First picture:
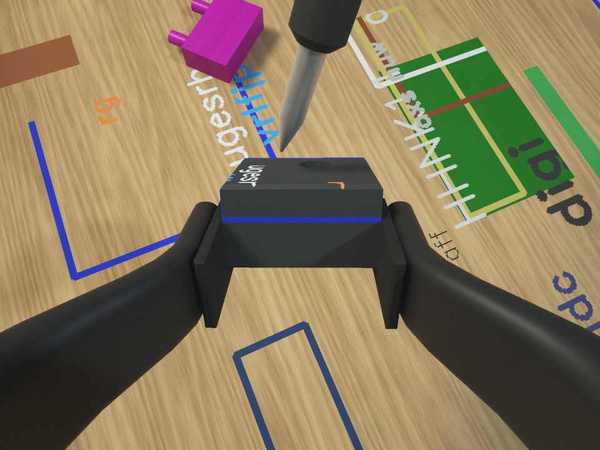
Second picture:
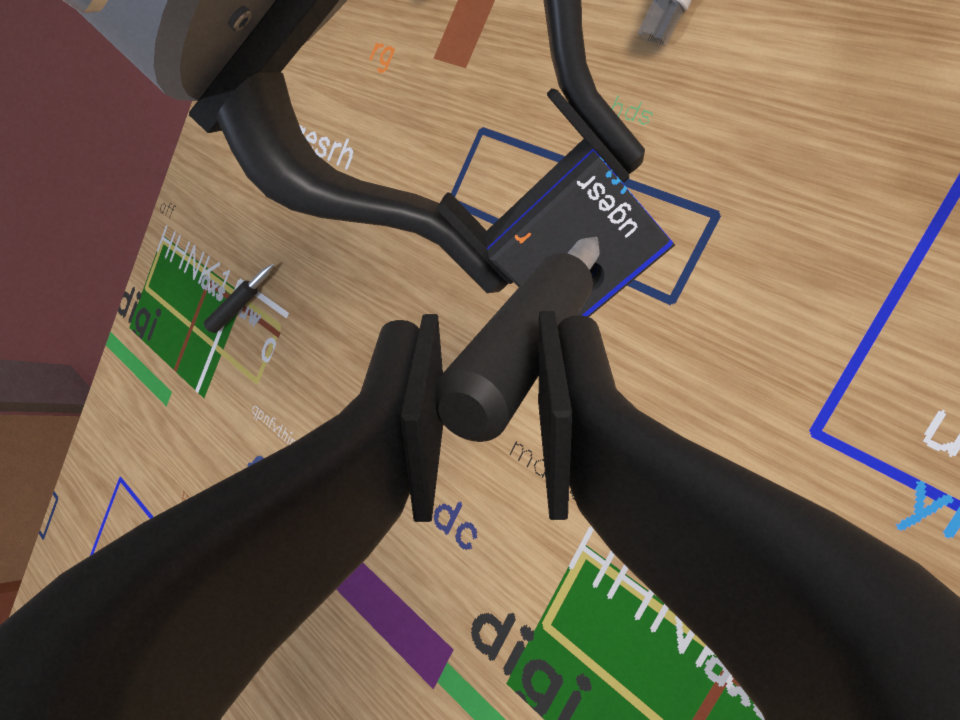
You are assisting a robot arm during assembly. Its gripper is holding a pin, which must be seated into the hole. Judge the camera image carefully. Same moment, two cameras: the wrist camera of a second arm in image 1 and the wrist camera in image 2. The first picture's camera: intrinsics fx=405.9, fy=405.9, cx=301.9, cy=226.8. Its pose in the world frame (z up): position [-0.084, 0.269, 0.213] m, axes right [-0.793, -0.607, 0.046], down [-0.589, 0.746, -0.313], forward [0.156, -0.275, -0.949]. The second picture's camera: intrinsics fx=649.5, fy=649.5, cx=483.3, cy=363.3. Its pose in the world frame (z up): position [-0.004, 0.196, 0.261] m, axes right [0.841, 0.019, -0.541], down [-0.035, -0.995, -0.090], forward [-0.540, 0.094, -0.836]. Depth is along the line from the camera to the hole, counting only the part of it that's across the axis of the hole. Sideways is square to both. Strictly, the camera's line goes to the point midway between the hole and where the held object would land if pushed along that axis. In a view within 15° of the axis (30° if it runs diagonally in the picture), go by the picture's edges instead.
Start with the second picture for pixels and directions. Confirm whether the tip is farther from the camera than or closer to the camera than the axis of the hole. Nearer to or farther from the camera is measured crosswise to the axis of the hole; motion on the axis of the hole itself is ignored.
closer
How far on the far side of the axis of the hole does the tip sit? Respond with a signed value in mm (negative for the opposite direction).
-9.3
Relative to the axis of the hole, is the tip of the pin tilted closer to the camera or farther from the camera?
farther
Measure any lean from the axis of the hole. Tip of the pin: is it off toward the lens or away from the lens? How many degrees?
Away from the lens, 14.7°
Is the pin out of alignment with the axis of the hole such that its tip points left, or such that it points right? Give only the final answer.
right
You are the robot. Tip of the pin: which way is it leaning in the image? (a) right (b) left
a
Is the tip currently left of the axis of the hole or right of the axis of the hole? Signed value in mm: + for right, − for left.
5.4
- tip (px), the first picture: x=281, y=150
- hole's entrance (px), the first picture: x=315, y=164
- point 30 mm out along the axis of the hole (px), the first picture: x=315, y=21
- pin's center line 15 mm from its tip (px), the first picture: x=301, y=84
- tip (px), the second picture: x=595, y=238
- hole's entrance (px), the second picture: x=588, y=276
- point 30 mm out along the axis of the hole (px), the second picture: x=621, y=341
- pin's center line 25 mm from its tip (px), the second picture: x=562, y=282
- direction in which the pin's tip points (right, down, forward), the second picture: [0.38, -0.47, 0.80]
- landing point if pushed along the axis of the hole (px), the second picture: x=591, y=231
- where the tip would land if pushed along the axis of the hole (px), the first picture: x=281, y=172
